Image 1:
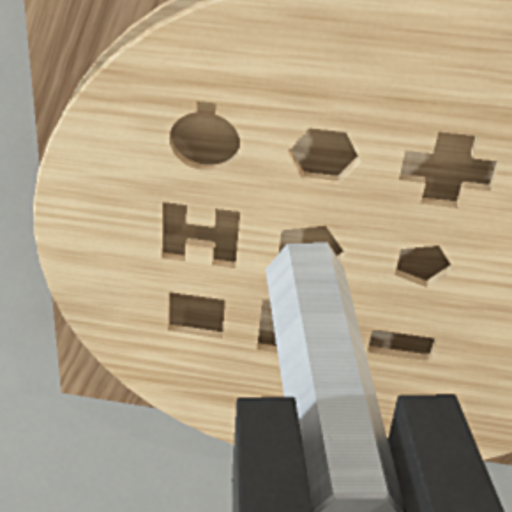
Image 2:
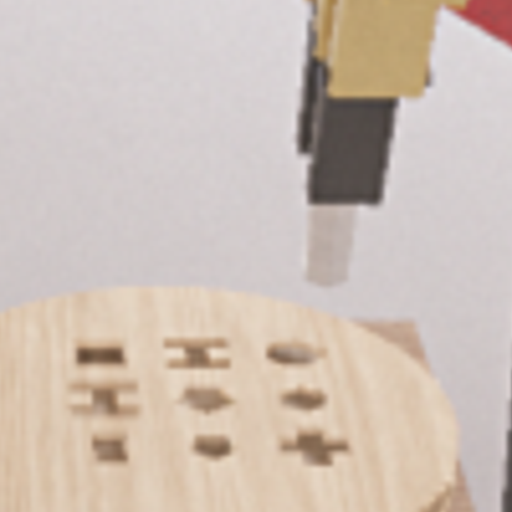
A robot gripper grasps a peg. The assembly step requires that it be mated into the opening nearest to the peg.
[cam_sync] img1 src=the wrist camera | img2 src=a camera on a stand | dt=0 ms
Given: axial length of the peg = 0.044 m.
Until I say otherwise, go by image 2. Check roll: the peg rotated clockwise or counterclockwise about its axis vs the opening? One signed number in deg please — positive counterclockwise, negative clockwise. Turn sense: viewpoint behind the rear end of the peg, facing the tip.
2

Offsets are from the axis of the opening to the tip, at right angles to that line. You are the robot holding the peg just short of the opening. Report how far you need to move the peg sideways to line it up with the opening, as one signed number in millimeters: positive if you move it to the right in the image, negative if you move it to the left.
-3 mm

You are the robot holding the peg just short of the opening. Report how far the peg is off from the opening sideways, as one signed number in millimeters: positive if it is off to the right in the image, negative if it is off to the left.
+3 mm

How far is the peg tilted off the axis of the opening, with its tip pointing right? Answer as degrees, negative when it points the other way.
-2

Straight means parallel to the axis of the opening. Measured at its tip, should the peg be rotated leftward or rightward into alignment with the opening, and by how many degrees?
Rightward, 2°

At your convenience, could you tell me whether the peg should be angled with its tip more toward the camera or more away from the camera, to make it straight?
Toward

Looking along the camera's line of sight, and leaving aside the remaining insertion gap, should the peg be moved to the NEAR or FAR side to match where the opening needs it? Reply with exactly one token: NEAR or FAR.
NEAR

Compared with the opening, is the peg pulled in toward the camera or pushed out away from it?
Pushed out
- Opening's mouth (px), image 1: [324, 156]
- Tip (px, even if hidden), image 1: [304, 266]
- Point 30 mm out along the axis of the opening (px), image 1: [318, 262]
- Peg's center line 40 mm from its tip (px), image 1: [350, 495]
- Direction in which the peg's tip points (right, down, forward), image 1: [-0.01, -0.58, 0.81]
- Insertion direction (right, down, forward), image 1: [0.17, -0.58, 0.80]
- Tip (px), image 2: [323, 274]
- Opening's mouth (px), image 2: [302, 398]
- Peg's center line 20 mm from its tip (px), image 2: [332, 211]
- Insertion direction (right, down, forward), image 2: [-0.12, 0.88, 0.45]
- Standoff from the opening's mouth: 35 mm
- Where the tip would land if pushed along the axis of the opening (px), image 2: [313, 393]
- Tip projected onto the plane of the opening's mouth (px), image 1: [313, 141]
